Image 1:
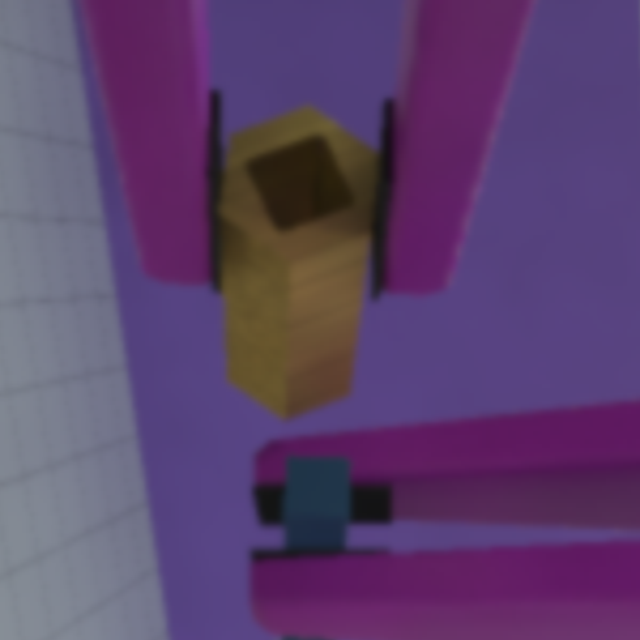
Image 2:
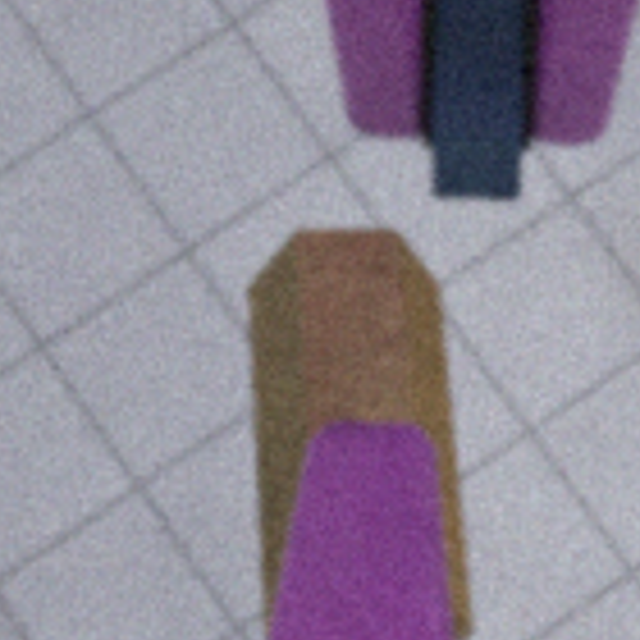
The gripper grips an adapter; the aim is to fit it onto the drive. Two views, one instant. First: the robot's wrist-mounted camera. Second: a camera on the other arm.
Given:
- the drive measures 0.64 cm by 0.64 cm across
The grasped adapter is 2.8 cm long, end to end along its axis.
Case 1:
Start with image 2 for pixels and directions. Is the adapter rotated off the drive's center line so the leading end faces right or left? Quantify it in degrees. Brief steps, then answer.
Leading end at (344, 281)
10 mm back along its center line: (353, 402)
If it were straight, that would be at (336, 403)
The difference has a component of 16.3 px right
At about 14.77 px/mm, that's 16.3 / 14.77 = 1.1 mm
Its tail end leans asin(1.1 / 10) = 6° that way, so its leading end points left
Final answer: left, 6°
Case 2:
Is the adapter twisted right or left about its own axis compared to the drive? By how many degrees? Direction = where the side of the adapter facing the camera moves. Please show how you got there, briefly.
Across its leading end, its midline runs from (272, 308) to (418, 254)
Matched to the drive, that would run from (260, 286) to (427, 277)
So it's rolled about 26° left
Final answer: left, 26°
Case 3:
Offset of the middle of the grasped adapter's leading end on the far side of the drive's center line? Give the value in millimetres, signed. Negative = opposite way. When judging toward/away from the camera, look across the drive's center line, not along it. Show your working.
Image 2: leading end at (344, 281), drive at (476, 169)
Image 1: leading end at (292, 356), drive at (317, 485)
Let g be the gap along the axis, d the offset away from image 2's camera, and s the offset to the right in image 2
s ≈ -8.9 mm
In image 2 it looks 7.8 mm out along the axis: 0.76 g + 0.65 d + 0.03 s = 7.8
In image 1 it looks -3.2 mm across the axis (right is positive): -1.0 d - 0.01 s = -3.2
Solving: g = 7.8 mm, d = 3.3 mm
Final answer: 3.3
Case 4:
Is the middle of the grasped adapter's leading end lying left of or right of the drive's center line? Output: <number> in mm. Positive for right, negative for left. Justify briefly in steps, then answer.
Leading end at (344, 281), drive at (476, 169)
Gap along the axis ≈ 7.8 mm
Pushed straight on, it lands at (349, 192)
Its miss has a component of 125.5 px left
Scale that way ≈ 14.11 px/mm
Offset = 125.5 / 14.11 = 8.9 mm
Final answer: -8.9
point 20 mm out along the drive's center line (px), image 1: (325, 367)
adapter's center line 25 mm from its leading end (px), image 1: (299, 203)
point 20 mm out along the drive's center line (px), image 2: (469, 412)
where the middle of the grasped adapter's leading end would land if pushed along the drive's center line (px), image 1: (291, 402)
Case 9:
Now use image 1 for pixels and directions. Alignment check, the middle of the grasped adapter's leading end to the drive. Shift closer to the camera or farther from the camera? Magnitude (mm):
closer, 9.0 mm
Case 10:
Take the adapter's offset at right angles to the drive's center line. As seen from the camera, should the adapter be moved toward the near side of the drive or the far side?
near
